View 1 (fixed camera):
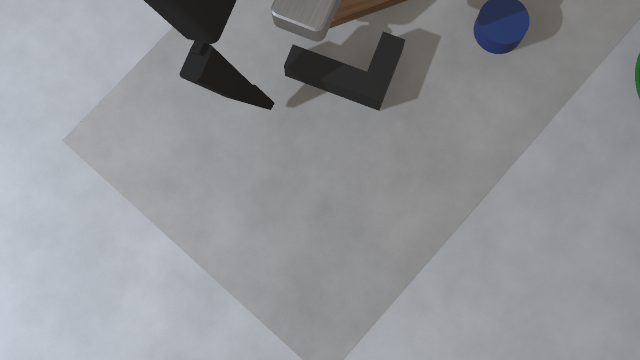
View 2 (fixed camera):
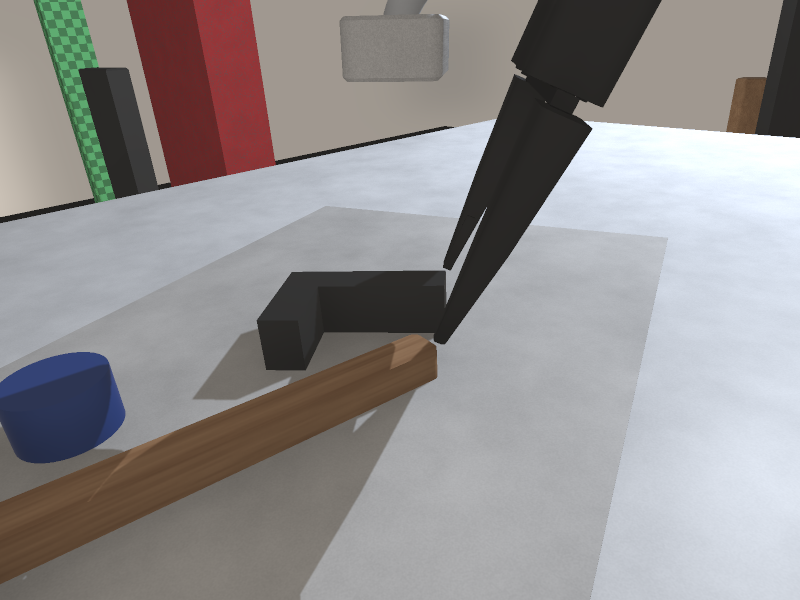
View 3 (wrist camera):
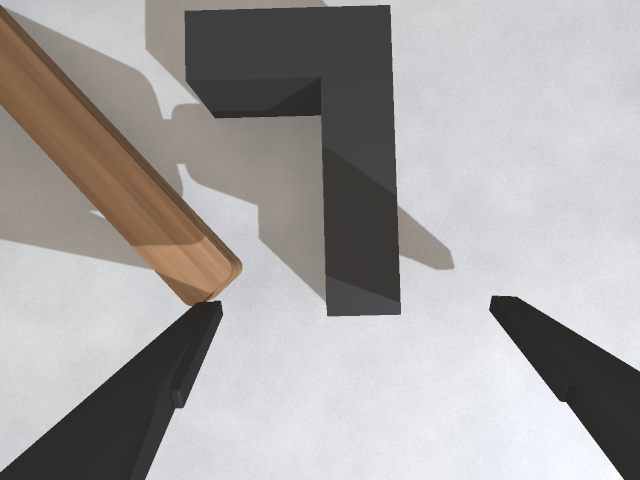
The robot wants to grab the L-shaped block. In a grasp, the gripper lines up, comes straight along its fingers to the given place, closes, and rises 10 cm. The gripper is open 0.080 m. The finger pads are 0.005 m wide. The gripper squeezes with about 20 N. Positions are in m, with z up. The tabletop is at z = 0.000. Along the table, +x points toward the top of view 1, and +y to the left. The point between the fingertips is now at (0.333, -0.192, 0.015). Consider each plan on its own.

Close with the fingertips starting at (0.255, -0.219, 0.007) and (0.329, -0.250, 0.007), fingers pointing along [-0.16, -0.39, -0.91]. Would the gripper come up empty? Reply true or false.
false

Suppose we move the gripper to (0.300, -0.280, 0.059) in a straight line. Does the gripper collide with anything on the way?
No

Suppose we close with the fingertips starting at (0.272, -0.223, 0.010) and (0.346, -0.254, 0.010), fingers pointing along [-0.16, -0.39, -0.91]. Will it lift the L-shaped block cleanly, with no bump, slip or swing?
Yes

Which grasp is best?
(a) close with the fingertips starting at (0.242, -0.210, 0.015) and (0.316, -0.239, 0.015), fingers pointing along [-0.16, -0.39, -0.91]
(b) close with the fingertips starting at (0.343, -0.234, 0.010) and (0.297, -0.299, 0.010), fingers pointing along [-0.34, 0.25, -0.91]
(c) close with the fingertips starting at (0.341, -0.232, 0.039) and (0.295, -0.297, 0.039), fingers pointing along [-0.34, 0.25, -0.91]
(b)

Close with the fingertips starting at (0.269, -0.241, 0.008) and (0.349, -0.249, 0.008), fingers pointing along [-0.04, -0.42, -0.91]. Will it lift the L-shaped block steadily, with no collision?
Yes.

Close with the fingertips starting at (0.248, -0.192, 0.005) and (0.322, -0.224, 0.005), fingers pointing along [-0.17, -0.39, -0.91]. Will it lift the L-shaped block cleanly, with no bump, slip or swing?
No.

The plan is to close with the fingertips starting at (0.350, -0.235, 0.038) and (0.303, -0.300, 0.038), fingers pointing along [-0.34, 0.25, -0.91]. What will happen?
The fingers miss it, and close on air.

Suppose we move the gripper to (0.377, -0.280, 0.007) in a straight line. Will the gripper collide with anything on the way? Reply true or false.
true

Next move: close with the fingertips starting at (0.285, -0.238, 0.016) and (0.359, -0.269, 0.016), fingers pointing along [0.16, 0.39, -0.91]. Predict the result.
It's held firmly, and lifts cleanly.

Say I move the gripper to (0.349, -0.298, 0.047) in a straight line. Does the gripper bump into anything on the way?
No.

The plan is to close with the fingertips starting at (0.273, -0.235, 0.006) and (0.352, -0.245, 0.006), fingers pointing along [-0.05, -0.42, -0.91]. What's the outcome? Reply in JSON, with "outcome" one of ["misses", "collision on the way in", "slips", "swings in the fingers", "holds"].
{"outcome": "holds"}
